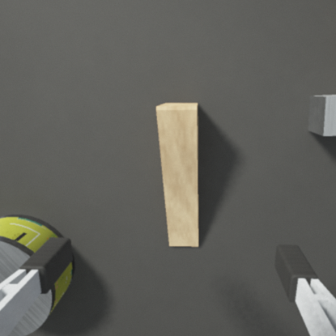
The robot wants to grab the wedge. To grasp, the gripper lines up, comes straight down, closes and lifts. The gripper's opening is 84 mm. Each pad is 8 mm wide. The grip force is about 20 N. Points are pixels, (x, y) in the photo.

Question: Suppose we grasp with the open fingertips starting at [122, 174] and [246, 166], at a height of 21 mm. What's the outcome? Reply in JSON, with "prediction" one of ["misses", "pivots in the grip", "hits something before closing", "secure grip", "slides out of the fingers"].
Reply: {"prediction": "secure grip"}
